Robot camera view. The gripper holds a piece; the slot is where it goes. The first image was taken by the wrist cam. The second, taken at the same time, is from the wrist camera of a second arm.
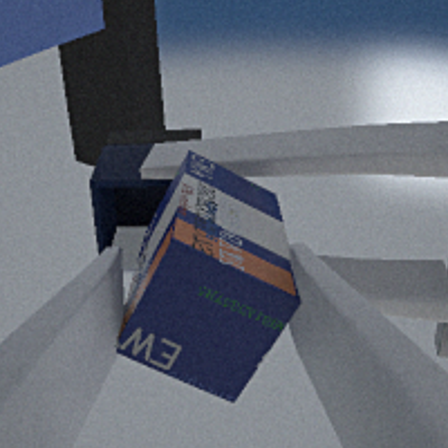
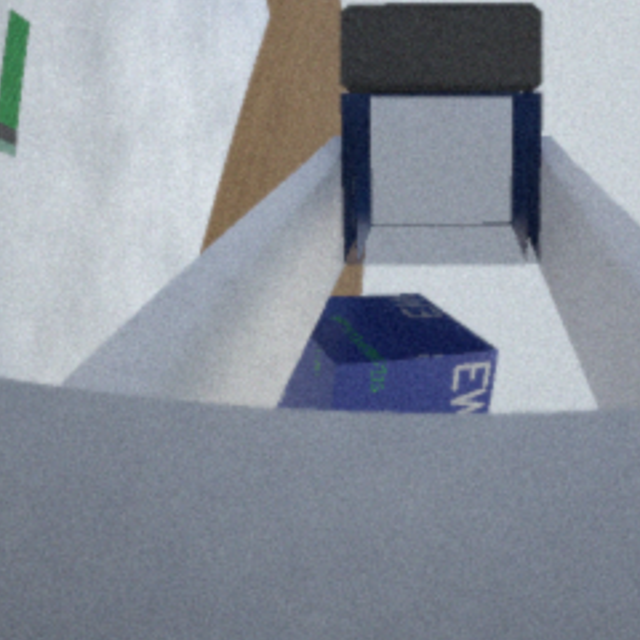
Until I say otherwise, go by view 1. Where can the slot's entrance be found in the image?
(146, 228)
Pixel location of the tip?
(210, 213)
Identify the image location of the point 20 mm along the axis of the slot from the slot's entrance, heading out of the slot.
(141, 257)
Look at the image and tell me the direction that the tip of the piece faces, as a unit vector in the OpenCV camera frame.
[0.00, -0.37, 0.93]
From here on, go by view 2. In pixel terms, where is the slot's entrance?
(441, 242)
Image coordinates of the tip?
(383, 324)
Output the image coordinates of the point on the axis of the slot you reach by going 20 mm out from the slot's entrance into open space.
(442, 326)
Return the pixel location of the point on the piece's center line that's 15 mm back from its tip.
(375, 391)
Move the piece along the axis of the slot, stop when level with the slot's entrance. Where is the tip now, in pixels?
(382, 271)
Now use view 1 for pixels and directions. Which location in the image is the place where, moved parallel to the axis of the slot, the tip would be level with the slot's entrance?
(210, 198)
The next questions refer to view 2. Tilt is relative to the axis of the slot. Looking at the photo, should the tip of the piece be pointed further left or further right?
It should be pointed further left.
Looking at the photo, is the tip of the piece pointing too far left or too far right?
It's pointing too far right.
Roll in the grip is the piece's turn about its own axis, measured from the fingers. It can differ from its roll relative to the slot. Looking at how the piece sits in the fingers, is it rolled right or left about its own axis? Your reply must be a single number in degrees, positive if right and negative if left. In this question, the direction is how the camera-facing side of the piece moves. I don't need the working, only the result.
+29
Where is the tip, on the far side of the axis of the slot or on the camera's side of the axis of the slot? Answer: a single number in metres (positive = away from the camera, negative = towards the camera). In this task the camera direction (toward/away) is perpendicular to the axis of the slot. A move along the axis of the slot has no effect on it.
-0.0230
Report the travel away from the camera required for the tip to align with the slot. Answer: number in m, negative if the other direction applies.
+0.0230
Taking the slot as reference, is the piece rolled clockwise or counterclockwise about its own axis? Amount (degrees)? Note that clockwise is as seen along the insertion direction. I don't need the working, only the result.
clockwise, 29 degrees
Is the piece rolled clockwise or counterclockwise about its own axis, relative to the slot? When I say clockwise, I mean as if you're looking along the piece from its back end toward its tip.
clockwise
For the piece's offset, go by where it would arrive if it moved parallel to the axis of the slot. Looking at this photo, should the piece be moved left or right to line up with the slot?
It should be moved right.
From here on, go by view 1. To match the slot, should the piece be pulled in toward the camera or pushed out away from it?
Pushed out
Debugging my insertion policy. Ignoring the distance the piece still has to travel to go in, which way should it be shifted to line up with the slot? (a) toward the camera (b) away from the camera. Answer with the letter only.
b
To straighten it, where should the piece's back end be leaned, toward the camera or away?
It should be leaned away from the camera.
